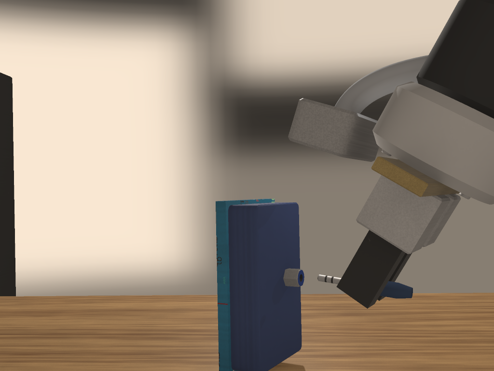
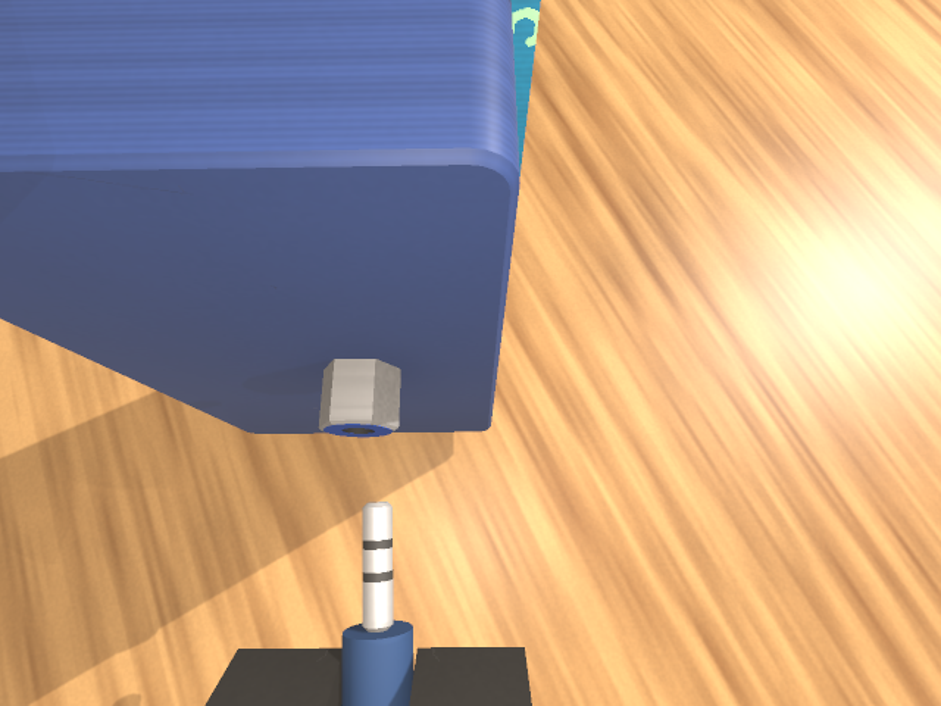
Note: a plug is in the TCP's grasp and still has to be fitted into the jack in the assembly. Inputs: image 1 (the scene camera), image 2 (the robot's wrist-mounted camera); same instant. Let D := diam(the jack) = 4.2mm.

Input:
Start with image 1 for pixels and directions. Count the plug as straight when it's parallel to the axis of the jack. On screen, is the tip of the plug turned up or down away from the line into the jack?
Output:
up
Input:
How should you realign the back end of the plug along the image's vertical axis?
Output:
Tilt it up
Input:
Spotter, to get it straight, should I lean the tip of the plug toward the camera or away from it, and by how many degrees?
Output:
Away from the camera, 3°
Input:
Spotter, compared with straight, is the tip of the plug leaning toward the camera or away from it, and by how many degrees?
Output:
Toward the camera, 3°
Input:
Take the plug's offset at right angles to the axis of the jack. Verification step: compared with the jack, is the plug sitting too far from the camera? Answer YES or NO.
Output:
YES
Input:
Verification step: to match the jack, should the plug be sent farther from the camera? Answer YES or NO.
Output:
NO
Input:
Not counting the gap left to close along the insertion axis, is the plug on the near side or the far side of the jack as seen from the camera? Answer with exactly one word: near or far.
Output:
far
